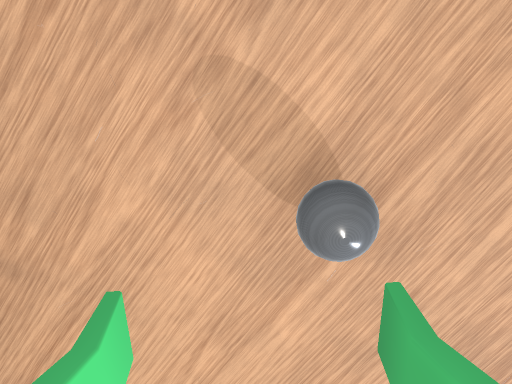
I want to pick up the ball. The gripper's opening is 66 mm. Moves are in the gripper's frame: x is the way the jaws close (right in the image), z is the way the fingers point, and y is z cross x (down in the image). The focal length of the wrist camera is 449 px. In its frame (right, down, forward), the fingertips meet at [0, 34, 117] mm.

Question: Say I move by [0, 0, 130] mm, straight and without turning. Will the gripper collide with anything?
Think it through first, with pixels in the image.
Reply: Path of the gripper's tip: [254, 322] to [249, 154]
Height above the table: 160 mm to 29 mm
Nothing is in the way.
Answer: No

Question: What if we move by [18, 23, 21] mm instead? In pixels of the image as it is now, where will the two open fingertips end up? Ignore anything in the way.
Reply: [209, 335] and [412, 328]

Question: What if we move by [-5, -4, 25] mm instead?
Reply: [128, 260] and [342, 254]

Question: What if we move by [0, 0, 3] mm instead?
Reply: [130, 318] and [377, 310]

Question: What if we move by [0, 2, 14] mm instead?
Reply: [140, 298] and [367, 290]

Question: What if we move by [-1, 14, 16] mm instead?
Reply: [143, 326] and [358, 319]

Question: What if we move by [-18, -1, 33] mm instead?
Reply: [94, 255] and [297, 249]
